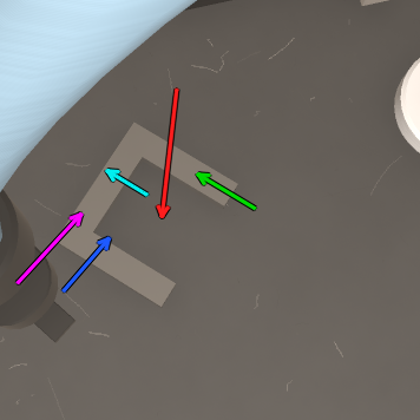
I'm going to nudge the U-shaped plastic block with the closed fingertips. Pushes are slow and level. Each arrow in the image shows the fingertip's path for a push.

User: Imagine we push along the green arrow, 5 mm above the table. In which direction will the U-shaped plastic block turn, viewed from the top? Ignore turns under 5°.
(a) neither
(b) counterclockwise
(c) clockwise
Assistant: b
